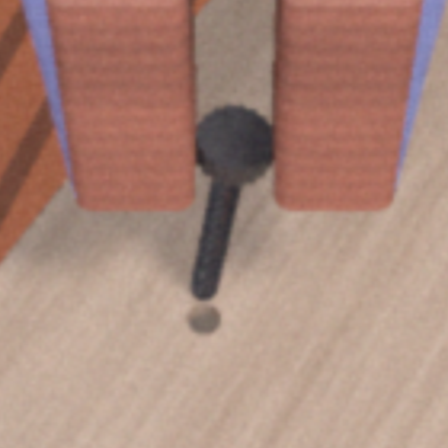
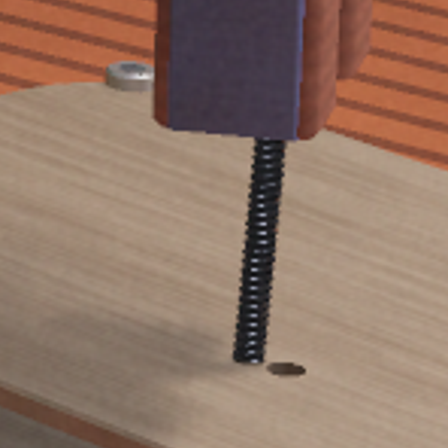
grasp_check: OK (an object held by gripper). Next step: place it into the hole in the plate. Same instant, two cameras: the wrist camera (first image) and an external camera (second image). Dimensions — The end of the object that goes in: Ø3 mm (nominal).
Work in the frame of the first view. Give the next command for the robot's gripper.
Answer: Tilt the object's rear end 7.1° left, pivoting on its tip. Shift the object 3.3 mm closer to the camera. Then guide it straight in.
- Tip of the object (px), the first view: (203, 289)
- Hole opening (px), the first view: (204, 319)
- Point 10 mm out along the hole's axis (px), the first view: (202, 269)
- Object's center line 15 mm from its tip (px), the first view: (220, 210)
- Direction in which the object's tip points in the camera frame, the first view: [-0.12, 0.59, 0.80]
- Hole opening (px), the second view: (285, 369)
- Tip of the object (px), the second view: (248, 361)
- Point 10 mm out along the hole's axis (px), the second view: (295, 258)
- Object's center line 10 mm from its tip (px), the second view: (259, 246)
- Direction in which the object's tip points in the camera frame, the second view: [-0.10, 0.96, 0.28]
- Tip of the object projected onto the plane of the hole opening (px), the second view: (248, 364)
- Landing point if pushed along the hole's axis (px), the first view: (203, 291)
